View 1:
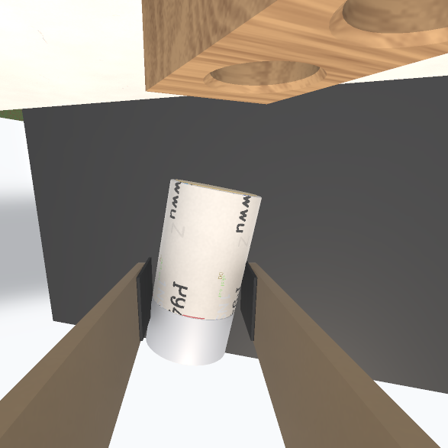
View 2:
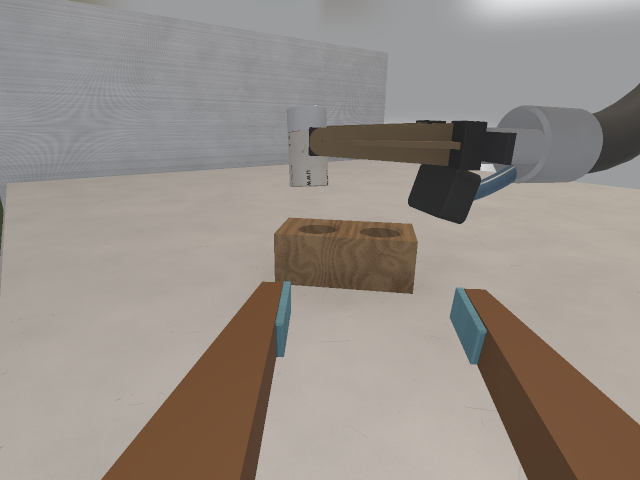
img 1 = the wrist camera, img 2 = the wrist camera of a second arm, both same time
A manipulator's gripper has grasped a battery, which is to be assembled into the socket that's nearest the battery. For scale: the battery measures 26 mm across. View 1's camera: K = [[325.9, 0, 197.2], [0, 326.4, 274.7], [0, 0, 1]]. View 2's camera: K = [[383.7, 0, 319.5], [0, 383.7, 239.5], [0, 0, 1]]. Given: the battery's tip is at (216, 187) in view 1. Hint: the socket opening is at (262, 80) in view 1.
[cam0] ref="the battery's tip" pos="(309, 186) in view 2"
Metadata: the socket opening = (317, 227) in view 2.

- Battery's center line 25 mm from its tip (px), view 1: (199, 271)
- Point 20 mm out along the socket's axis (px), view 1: (258, 164)
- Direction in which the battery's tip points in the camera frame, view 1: [0.18, -0.94, -0.29]
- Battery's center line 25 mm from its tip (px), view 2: (307, 148)
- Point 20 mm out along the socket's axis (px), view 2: (317, 197)
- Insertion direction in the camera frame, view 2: [-0.01, 0.95, 0.30]
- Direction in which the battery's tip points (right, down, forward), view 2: [0.03, 0.99, 0.13]
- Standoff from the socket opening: 26 mm
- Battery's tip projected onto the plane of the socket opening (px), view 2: (308, 223)
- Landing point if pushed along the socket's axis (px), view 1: (218, 82)

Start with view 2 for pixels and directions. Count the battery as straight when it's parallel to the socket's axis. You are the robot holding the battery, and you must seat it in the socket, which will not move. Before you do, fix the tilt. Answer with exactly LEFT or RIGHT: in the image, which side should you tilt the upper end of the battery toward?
RIGHT

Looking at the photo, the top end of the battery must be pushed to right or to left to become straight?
right

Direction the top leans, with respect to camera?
Away from the camera.

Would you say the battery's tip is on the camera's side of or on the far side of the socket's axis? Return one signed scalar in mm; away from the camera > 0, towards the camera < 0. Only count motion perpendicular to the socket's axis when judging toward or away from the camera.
+10

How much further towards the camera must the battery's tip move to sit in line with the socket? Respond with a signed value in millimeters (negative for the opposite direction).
+10

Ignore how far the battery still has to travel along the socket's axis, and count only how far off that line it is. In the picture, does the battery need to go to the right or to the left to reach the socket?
It needs to go to the right.

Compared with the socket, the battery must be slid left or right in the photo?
Right

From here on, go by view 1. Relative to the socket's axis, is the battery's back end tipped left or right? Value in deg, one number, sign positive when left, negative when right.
+10

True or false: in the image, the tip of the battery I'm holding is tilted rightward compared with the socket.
True
